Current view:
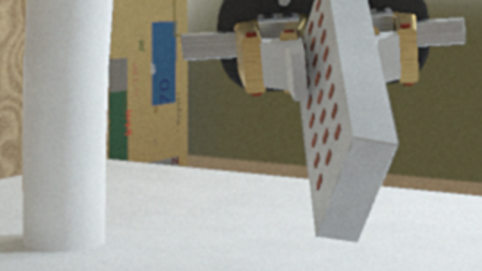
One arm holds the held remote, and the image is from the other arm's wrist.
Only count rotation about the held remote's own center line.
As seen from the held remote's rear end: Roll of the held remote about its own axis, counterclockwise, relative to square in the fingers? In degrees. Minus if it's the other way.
18
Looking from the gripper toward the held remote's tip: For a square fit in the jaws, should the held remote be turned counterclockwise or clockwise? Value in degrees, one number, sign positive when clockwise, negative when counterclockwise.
18
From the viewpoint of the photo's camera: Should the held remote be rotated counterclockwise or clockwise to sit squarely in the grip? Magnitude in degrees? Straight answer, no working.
Counterclockwise, 18 degrees
